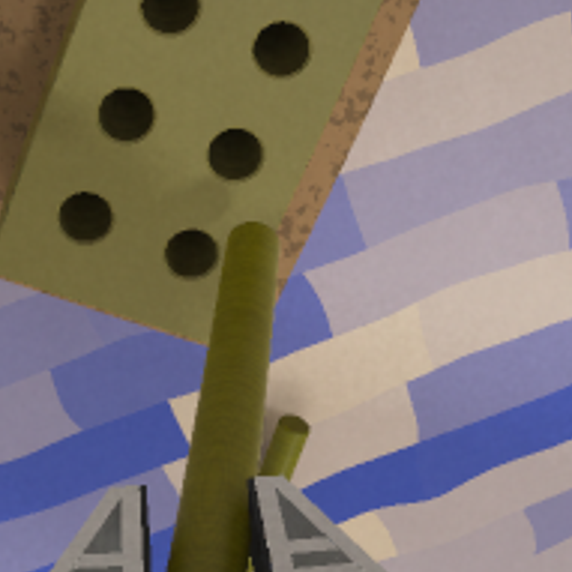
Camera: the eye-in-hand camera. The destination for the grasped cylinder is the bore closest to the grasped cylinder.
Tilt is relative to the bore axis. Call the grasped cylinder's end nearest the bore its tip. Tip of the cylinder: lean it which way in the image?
Left

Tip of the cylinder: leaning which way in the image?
Right

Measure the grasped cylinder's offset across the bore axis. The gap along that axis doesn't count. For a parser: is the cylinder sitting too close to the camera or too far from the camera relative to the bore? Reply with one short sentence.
It is too far from the camera.

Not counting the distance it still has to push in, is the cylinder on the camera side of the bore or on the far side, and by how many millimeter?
On the far side, 5.7 mm.

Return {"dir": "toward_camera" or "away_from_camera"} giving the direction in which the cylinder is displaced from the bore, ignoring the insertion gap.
{"dir": "away_from_camera"}

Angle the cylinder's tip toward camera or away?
away

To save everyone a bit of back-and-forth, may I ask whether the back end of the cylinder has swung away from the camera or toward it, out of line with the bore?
Away

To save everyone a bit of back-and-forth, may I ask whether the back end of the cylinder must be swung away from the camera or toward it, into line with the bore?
Toward
